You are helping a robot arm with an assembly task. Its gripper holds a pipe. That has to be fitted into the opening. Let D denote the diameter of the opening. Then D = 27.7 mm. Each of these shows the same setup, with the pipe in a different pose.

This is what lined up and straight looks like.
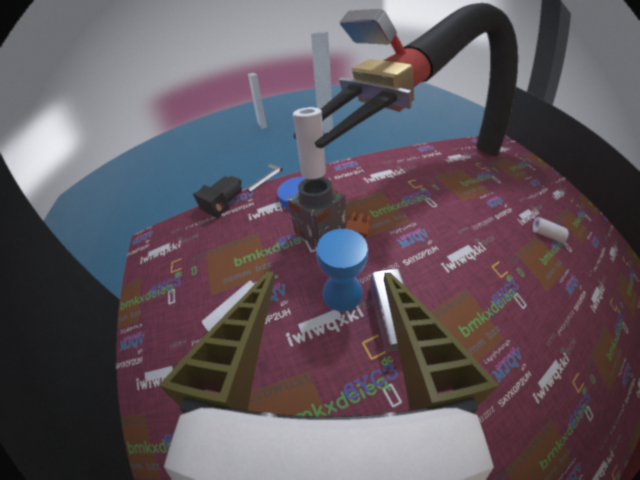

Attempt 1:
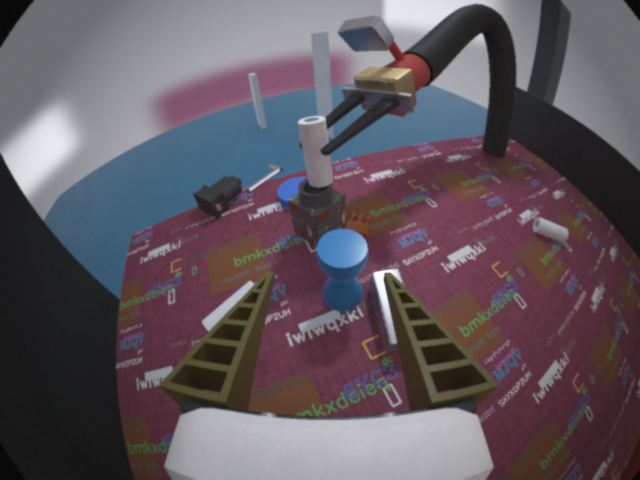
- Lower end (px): (321, 180)
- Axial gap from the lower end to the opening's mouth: 9.4 mm

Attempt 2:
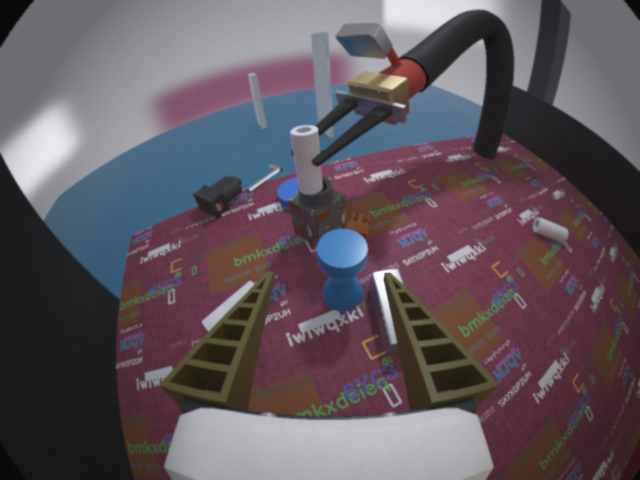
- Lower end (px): (310, 187)
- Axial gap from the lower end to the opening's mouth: 0.1 mm

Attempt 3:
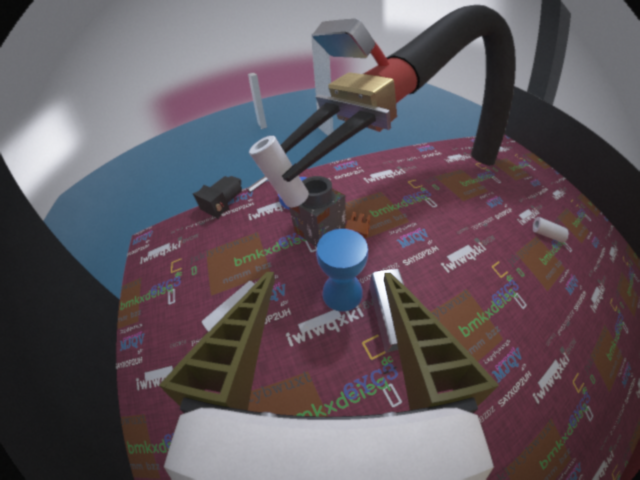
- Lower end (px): (296, 197)
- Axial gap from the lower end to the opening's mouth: 5.8 mm

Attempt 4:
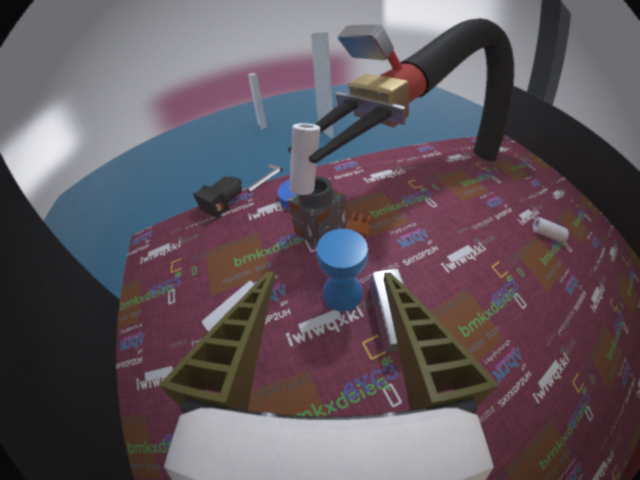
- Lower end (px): (301, 188)
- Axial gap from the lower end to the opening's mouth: 4.3 mm

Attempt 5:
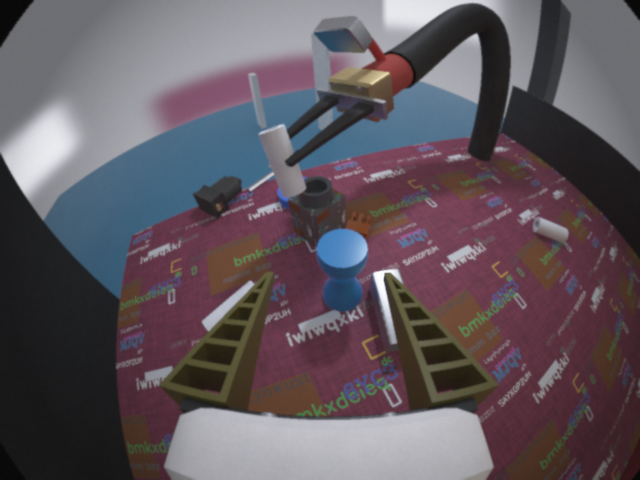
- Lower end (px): (294, 191)
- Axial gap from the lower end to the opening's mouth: 8.7 mm

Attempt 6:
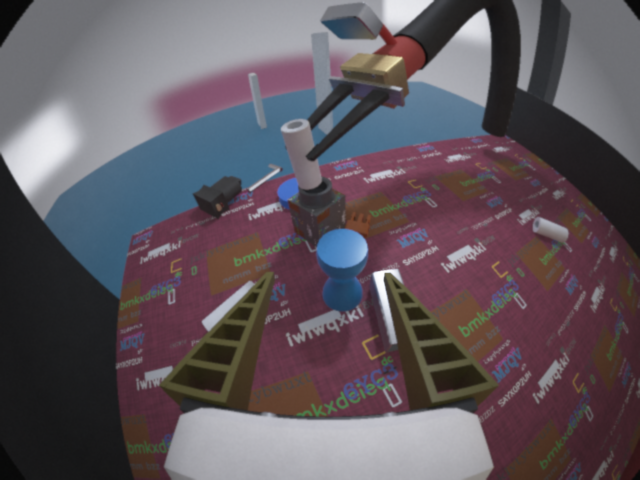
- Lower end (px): (309, 181)
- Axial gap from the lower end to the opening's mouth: 9.5 mm

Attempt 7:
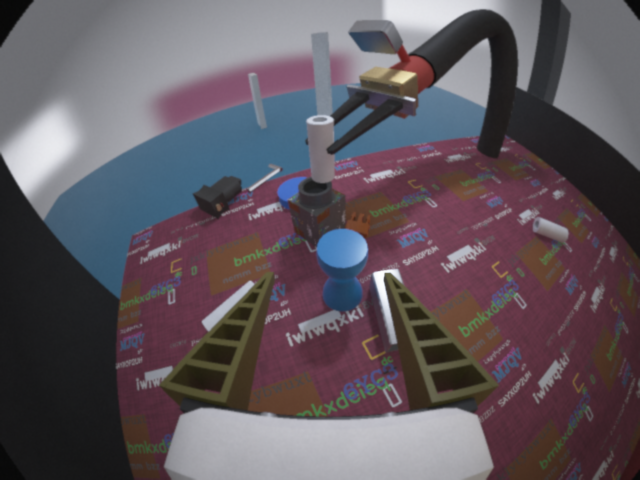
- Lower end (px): (323, 176)
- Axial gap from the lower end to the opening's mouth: 5.4 mm
